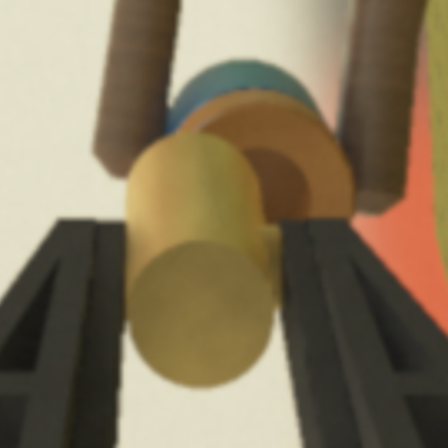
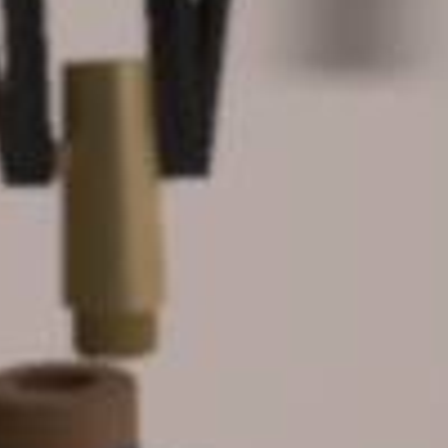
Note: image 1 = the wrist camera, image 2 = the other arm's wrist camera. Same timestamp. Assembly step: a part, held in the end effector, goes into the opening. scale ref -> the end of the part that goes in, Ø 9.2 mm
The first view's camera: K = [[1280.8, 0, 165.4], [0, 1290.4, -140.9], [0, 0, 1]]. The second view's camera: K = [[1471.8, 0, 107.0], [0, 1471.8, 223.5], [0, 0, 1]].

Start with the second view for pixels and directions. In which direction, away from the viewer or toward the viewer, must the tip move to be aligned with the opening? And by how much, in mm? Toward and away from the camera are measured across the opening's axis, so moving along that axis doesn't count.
away, 2 mm
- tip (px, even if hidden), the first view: (191, 182)
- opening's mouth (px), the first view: (259, 200)
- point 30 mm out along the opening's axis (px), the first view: (292, 329)
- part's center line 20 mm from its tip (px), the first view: (196, 259)
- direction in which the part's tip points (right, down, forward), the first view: [0.00, -0.02, 1.00]
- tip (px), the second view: (115, 350)
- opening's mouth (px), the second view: (56, 380)
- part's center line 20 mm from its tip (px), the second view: (109, 163)
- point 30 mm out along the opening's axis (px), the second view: (44, 101)
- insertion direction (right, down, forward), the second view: [0.04, 0.99, 0.17]
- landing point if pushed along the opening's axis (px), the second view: (117, 383)
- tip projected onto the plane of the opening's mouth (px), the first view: (190, 171)
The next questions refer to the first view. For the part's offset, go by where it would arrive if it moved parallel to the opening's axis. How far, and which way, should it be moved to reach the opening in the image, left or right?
6 mm right
